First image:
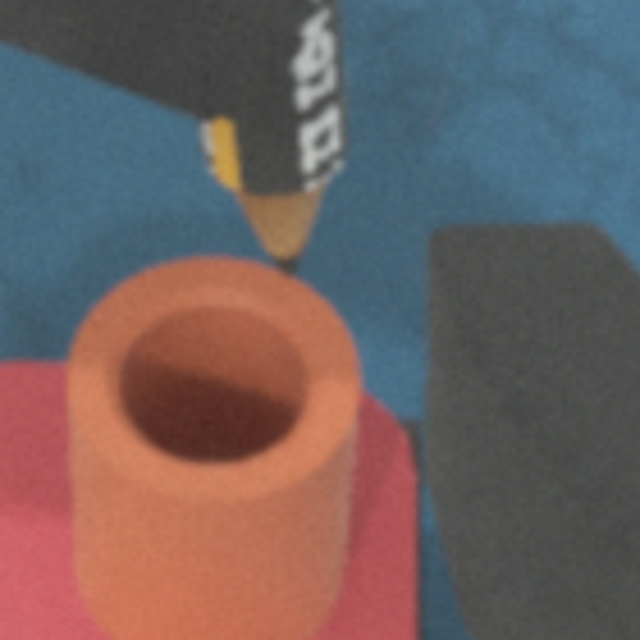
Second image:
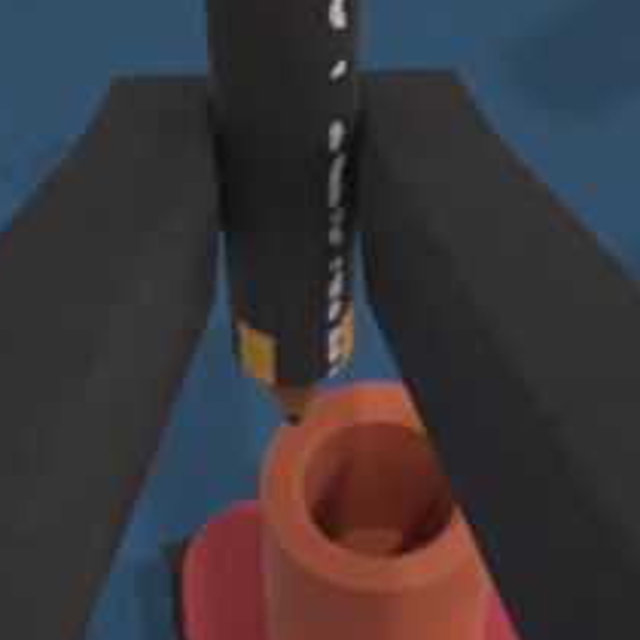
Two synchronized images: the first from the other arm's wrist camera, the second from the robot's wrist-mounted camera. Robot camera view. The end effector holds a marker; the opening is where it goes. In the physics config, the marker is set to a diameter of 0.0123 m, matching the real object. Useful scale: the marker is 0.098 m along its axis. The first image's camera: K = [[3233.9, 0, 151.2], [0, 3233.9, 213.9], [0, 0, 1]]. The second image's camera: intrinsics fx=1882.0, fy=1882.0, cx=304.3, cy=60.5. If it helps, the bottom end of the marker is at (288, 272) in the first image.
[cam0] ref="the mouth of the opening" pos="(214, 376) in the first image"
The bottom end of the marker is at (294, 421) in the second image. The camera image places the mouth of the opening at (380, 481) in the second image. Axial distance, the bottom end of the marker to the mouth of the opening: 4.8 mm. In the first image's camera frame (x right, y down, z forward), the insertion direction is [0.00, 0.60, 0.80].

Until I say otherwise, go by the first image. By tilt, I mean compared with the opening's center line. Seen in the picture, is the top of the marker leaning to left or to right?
left
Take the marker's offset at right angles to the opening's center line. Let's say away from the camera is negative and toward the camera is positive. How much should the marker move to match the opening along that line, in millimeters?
+8.1 mm
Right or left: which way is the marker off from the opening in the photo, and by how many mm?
Right, 6.2 mm
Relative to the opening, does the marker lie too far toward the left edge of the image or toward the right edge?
It lies too far toward the right edge.
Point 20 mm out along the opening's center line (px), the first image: (217, 241)
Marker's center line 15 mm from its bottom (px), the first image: (277, 165)
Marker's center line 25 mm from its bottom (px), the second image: (290, 297)
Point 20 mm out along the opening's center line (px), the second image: (384, 373)
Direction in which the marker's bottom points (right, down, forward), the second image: [0.01, 0.63, 0.78]
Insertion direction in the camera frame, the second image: [0.01, 0.70, 0.72]
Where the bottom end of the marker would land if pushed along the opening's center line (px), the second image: (294, 445)
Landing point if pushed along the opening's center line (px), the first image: (286, 303)
